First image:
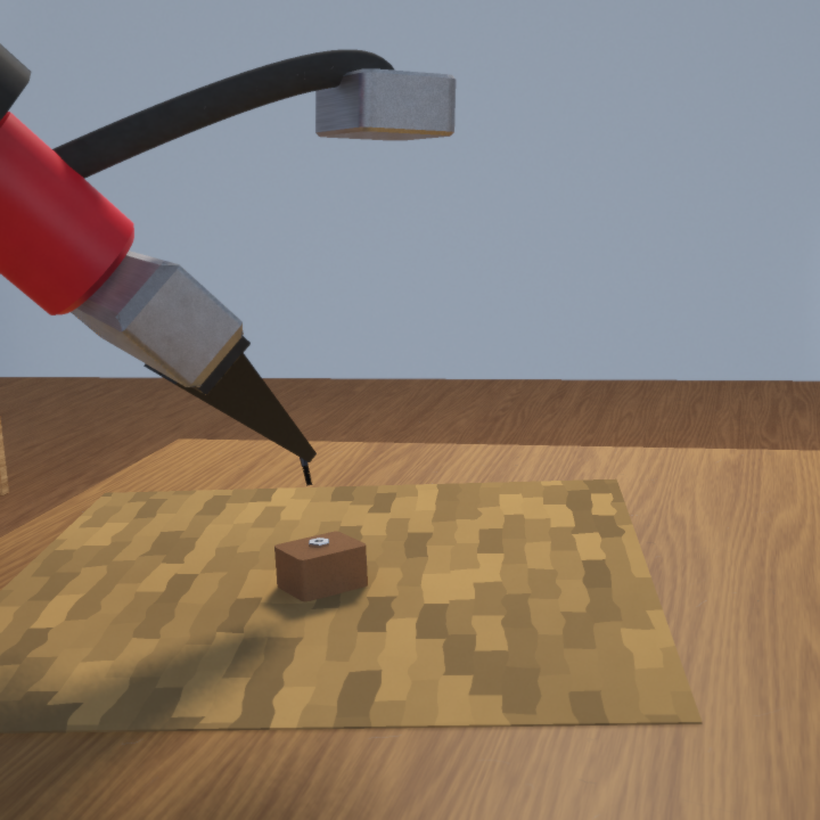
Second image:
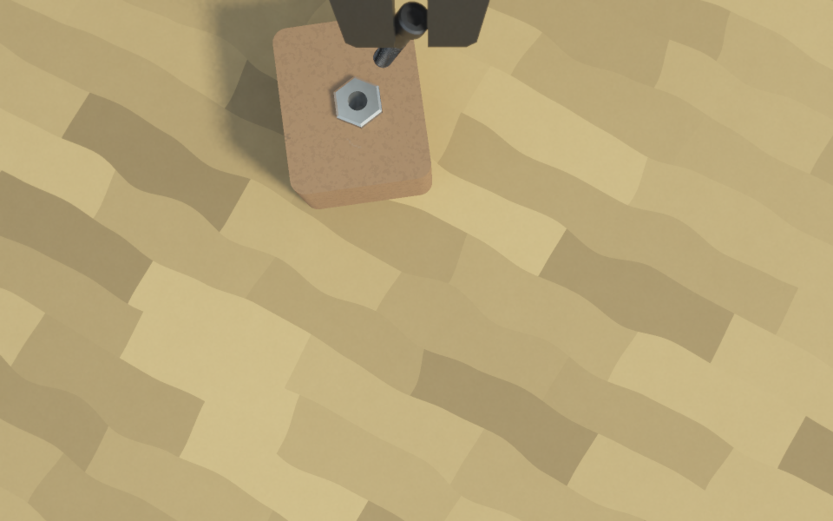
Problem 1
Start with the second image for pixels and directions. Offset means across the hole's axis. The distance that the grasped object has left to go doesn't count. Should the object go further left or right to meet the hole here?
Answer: left
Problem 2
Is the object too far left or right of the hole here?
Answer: right
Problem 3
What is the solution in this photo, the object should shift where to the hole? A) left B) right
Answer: A
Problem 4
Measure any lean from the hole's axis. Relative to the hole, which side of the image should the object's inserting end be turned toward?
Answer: Right
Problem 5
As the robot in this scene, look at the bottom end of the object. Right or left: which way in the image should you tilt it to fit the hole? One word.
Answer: right
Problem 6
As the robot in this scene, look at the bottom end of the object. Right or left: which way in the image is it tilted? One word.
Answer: left
